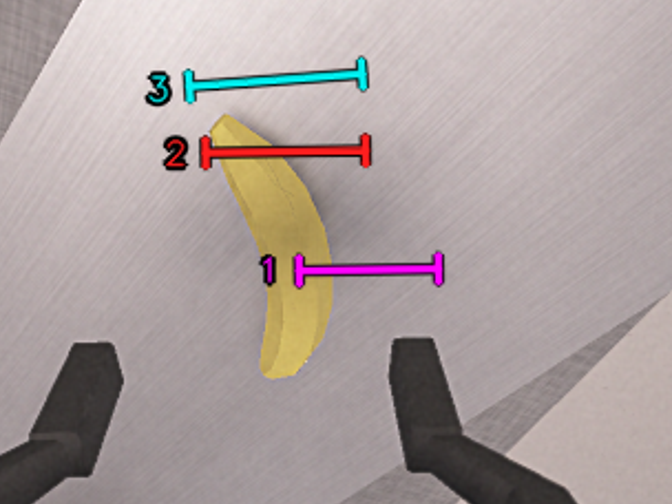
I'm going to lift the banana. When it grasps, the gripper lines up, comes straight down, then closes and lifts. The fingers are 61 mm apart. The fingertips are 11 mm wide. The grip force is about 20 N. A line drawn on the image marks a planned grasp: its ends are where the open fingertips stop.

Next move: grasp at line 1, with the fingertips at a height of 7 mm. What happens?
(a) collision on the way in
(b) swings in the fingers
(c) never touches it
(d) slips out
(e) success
a
